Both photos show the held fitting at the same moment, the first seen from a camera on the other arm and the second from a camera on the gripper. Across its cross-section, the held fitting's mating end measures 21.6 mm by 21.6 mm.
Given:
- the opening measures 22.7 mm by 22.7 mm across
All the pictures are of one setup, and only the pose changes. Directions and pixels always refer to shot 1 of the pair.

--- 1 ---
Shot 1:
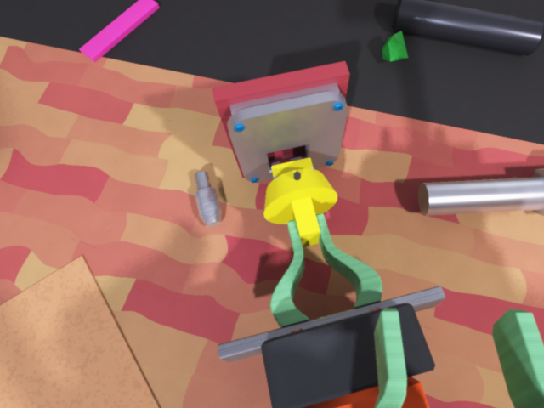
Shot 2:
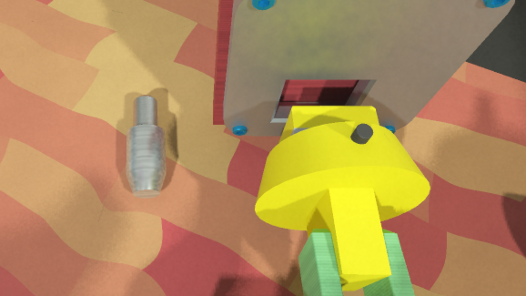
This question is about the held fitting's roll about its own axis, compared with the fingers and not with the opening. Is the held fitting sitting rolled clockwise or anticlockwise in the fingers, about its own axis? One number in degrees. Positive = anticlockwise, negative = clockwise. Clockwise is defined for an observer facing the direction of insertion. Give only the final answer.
0
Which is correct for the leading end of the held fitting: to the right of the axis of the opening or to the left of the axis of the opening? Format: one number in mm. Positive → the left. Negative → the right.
0.0
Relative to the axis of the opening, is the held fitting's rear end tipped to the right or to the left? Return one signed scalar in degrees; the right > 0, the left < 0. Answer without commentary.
0

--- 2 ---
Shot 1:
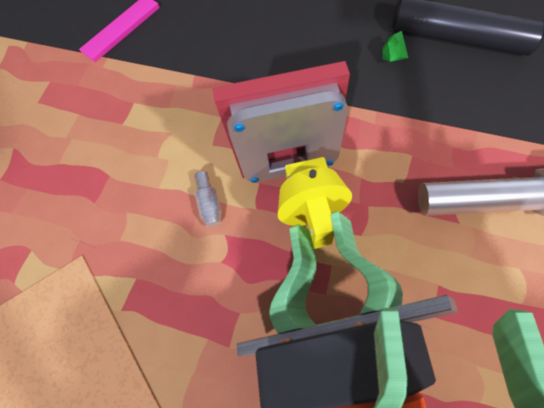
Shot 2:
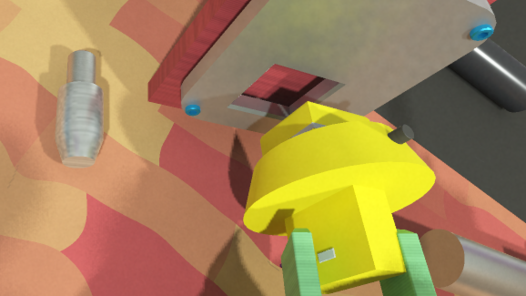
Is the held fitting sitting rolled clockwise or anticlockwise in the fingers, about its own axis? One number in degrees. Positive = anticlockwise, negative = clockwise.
-28
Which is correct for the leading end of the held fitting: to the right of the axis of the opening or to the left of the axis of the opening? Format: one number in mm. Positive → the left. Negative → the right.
-7.1
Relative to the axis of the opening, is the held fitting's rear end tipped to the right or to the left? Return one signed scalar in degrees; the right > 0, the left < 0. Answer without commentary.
0

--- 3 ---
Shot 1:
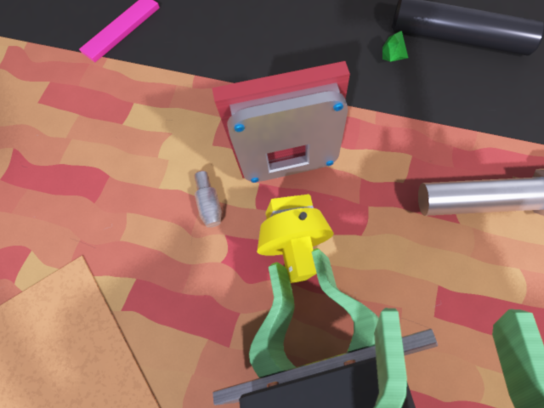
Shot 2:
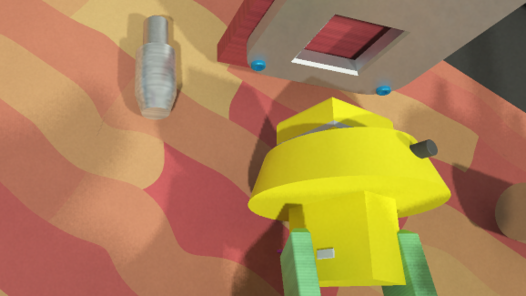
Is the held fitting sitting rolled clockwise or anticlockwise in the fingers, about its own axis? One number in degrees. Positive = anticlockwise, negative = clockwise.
-30
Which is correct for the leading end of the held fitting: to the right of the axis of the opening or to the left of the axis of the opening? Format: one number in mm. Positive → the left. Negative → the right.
+7.0
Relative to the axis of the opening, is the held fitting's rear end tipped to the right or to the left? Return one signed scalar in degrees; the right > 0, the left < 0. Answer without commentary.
-2
